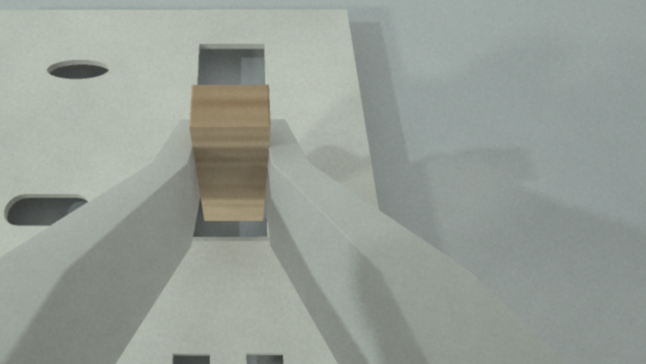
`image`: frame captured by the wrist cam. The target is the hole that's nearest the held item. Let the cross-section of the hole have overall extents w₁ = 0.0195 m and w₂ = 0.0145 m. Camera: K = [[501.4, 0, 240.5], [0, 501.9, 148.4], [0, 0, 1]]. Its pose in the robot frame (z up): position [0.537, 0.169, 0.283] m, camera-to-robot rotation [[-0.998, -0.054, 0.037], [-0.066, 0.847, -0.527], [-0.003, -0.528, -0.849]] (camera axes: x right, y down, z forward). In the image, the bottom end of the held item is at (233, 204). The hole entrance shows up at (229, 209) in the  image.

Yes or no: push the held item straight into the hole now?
Yes. It's lined up and straight, so slide it straight in.

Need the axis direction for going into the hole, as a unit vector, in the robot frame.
[0.00, 0.00, -1.00]

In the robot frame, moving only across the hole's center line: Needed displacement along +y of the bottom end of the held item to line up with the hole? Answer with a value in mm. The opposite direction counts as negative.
+0.1

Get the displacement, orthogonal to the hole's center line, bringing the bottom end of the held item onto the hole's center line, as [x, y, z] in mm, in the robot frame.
[1.1, 0.1, 0.0]

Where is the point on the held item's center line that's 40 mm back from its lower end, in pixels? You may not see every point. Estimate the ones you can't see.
(230, 112)

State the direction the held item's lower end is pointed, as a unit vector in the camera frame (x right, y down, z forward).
[0.00, 0.53, 0.85]

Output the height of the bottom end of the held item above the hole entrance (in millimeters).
3.1 mm

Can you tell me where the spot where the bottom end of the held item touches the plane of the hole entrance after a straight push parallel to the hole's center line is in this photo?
(234, 209)

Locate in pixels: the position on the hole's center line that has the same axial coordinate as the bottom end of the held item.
(229, 204)
